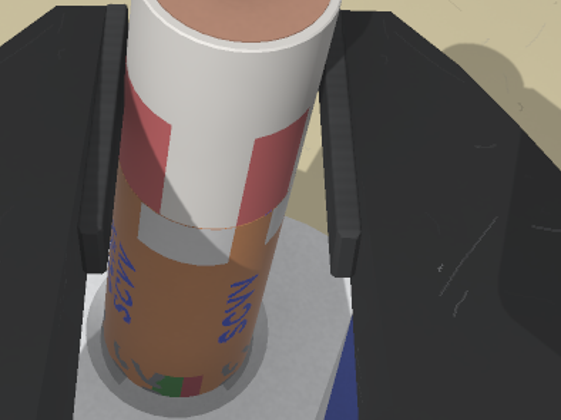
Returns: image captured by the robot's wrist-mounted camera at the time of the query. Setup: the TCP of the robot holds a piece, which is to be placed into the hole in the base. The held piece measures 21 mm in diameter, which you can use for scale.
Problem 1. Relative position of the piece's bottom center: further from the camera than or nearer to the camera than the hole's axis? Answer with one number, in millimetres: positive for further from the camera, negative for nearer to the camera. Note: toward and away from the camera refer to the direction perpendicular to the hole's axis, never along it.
0
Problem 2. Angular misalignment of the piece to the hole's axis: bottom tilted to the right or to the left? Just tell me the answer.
Left
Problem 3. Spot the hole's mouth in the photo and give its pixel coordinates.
(177, 326)
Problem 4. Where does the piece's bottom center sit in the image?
(177, 324)
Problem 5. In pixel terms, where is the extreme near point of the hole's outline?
(172, 402)
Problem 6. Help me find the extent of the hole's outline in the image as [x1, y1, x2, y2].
[100, 257, 254, 402]
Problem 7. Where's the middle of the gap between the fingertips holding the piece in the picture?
(223, 27)
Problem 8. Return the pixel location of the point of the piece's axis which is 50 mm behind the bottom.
(217, 98)
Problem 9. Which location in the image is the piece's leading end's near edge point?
(172, 398)
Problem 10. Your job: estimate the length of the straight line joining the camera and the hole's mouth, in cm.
16.6 cm
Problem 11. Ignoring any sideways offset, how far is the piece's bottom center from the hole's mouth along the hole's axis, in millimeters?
1 mm
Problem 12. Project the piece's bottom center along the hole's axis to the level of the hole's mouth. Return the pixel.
(177, 327)
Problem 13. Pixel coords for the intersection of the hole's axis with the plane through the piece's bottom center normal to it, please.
(177, 324)
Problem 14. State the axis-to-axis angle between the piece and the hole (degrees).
3 degrees
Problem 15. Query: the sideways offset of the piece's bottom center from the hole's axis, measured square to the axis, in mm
0 mm
